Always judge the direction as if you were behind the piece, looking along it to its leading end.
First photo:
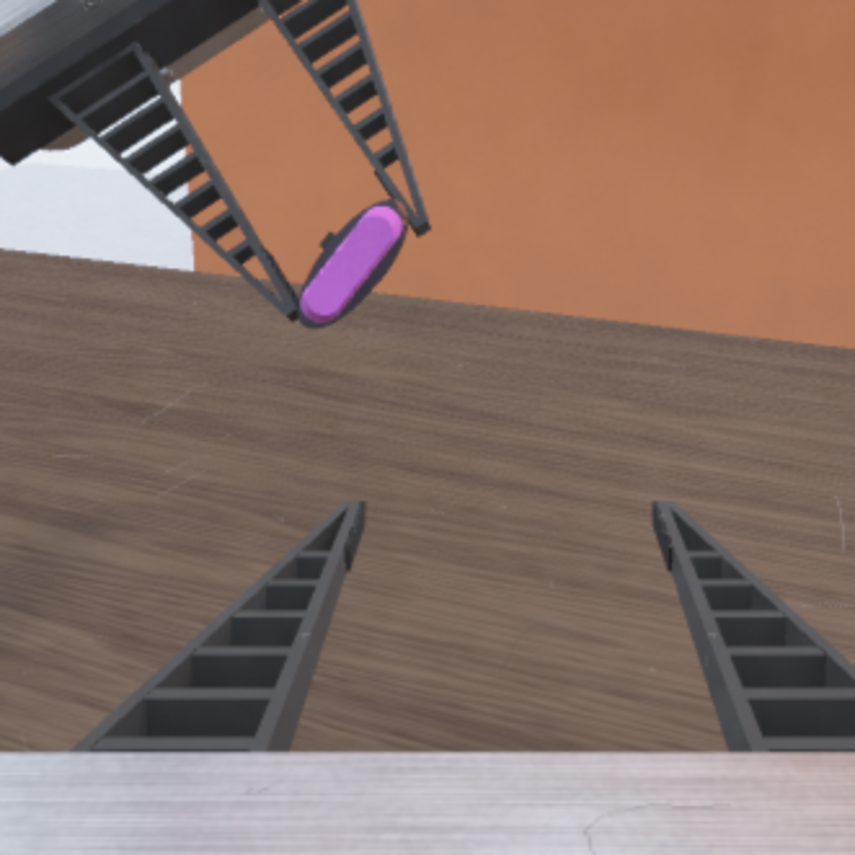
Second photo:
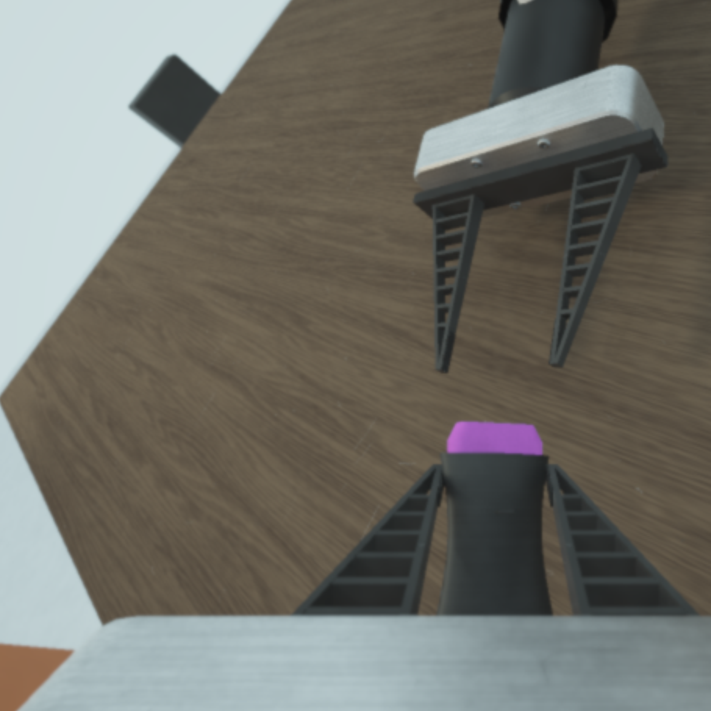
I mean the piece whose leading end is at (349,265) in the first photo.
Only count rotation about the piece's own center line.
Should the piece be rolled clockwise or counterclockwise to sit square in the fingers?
Counterclockwise

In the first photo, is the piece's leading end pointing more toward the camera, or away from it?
Toward

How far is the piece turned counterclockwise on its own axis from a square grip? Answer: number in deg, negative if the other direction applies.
-18
